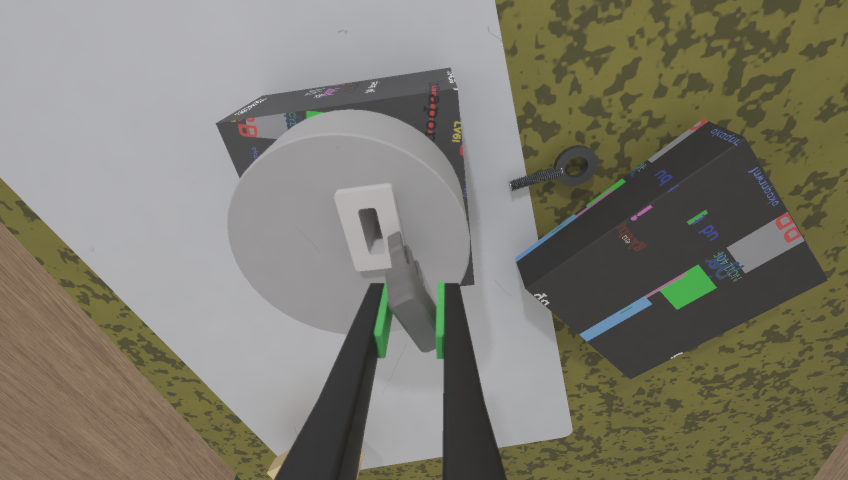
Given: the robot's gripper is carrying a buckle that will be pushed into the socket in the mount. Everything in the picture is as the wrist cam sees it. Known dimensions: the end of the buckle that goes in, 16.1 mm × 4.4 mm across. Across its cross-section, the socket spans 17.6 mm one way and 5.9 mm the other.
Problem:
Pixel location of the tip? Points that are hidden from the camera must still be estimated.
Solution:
[403, 250]

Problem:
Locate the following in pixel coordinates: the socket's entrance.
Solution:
[372, 232]

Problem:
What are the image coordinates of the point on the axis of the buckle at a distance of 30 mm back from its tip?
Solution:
[415, 309]

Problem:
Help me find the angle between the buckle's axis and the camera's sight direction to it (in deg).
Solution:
32°

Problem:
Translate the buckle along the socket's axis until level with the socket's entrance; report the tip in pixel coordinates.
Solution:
[403, 249]

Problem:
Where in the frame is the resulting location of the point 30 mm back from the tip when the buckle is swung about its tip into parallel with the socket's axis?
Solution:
[397, 314]

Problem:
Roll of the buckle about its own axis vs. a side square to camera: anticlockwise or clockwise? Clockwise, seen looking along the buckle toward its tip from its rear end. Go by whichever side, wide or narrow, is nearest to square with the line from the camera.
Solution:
Anticlockwise

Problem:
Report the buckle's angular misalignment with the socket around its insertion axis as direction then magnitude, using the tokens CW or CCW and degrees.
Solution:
CCW 18

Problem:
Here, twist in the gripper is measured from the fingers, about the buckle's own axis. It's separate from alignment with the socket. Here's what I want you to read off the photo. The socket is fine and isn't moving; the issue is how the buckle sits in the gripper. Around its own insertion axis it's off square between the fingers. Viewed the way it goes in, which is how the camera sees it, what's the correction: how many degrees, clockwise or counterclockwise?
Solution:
24 degrees clockwise

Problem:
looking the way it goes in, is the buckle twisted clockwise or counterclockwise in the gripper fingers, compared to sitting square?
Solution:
counterclockwise

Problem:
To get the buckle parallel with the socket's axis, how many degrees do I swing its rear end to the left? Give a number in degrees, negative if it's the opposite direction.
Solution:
8

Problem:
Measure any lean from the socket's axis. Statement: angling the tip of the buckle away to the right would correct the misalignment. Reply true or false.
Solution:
true

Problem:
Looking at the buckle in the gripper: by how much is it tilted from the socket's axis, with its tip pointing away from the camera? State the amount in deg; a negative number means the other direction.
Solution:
5

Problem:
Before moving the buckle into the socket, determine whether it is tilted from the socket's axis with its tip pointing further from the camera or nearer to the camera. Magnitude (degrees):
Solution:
Further, 5°

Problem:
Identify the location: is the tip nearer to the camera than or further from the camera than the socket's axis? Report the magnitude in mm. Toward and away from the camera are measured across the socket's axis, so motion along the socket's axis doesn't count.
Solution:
Further, 4.6 mm

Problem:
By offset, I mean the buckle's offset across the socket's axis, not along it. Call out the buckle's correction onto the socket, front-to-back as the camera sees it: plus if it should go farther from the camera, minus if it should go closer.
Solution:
-4.6 mm
